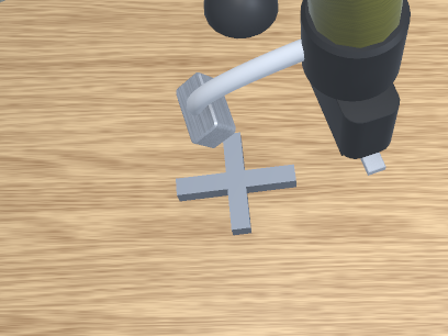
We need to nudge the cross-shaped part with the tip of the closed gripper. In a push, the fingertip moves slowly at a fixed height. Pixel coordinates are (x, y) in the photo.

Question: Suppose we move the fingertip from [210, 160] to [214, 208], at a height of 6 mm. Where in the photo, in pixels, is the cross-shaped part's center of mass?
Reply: [236, 182]

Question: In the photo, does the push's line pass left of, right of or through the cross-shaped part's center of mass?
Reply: Left of it

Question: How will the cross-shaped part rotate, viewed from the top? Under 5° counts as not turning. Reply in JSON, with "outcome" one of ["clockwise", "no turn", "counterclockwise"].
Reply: {"outcome": "counterclockwise"}
